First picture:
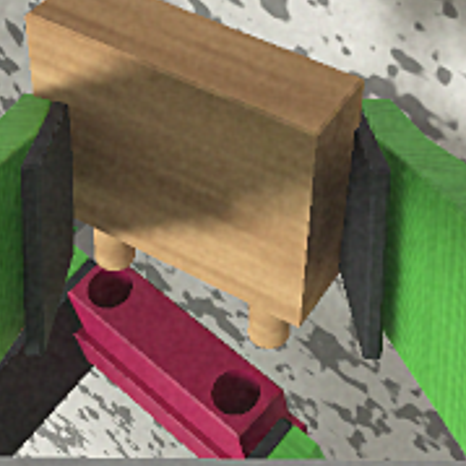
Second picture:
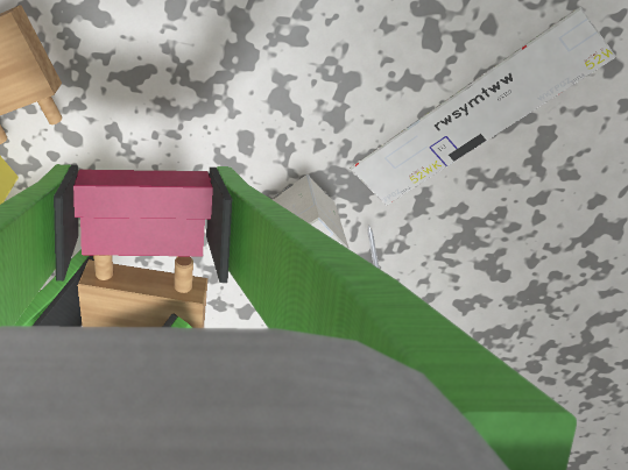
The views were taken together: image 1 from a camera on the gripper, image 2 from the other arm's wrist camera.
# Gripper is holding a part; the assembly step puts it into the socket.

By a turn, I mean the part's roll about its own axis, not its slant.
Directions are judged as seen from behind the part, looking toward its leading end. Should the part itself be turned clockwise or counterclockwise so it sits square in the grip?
Counterclockwise
